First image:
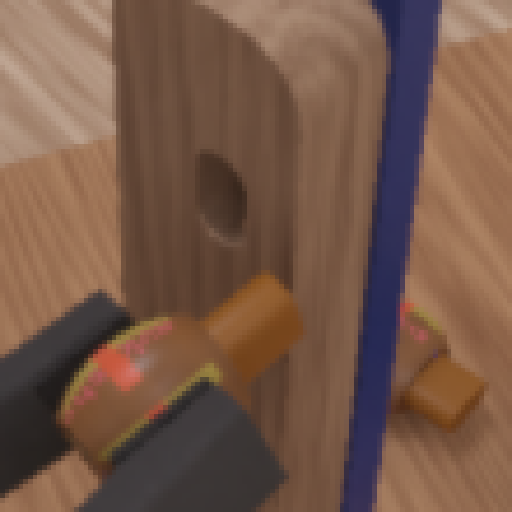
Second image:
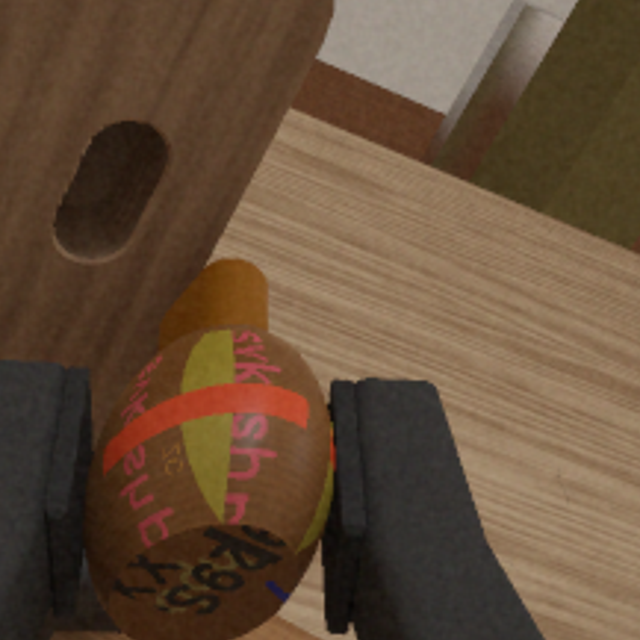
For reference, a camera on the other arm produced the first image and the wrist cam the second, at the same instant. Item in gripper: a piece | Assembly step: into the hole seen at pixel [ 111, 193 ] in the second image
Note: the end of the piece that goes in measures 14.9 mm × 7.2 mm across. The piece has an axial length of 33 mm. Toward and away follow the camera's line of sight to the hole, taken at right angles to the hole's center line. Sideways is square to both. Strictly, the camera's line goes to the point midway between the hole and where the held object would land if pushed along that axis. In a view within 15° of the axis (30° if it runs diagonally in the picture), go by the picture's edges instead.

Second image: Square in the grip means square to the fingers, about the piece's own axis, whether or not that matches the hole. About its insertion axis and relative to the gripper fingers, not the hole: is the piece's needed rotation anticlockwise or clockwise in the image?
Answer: anticlockwise
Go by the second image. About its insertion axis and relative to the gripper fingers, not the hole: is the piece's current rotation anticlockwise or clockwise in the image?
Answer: clockwise
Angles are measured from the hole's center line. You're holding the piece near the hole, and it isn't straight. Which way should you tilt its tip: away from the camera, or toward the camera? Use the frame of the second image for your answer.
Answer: away
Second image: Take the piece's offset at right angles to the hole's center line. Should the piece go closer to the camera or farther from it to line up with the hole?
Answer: Closer
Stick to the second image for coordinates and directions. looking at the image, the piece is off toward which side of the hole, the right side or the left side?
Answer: the right side
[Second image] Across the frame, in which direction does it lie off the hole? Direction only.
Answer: right
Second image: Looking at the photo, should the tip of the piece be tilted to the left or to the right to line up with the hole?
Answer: To the left.
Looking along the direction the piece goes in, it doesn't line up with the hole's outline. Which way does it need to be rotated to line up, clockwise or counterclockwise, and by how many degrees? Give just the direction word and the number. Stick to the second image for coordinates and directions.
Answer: counterclockwise 4
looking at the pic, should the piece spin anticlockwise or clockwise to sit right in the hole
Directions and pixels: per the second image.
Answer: anticlockwise
